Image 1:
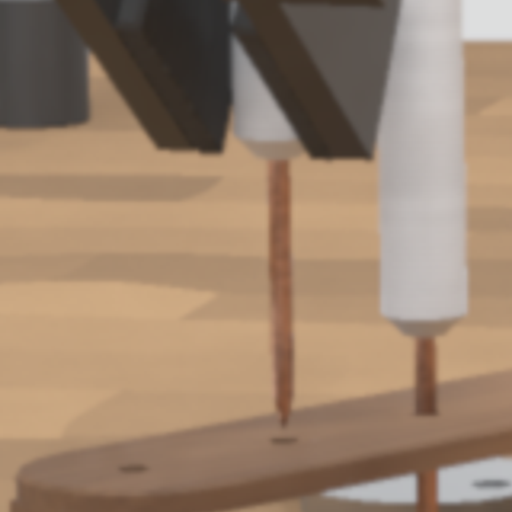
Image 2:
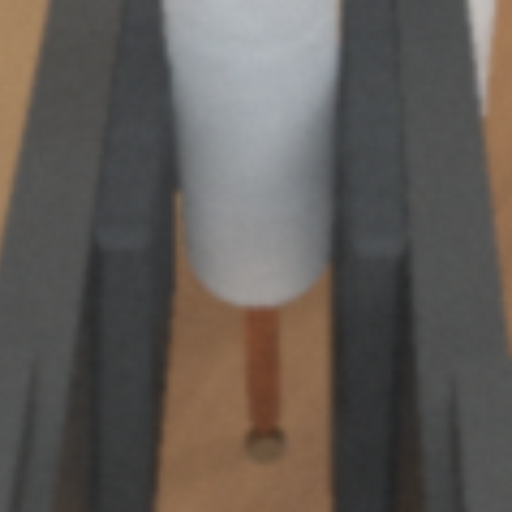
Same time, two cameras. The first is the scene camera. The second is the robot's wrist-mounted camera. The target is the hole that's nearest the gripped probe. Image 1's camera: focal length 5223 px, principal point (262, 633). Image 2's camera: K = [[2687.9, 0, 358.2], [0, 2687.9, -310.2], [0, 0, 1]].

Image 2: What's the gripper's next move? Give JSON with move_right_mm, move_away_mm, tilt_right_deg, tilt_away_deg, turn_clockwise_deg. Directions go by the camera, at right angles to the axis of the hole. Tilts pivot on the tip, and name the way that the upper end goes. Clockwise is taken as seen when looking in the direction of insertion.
{"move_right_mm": 0.0, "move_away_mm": -0.3, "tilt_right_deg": 0, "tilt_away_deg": 0, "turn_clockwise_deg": 0}
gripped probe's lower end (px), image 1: (284, 427)
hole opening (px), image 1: (283, 440)
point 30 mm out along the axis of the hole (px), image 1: (275, 102)
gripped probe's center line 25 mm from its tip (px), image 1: (278, 146)
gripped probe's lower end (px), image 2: (264, 431)
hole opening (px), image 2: (265, 443)
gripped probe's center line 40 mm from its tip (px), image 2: (254, 104)
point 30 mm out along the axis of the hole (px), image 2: (257, 217)
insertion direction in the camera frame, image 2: [-0.01, 0.60, 0.80]
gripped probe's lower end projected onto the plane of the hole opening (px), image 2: (265, 438)
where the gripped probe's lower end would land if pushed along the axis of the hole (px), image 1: (284, 439)
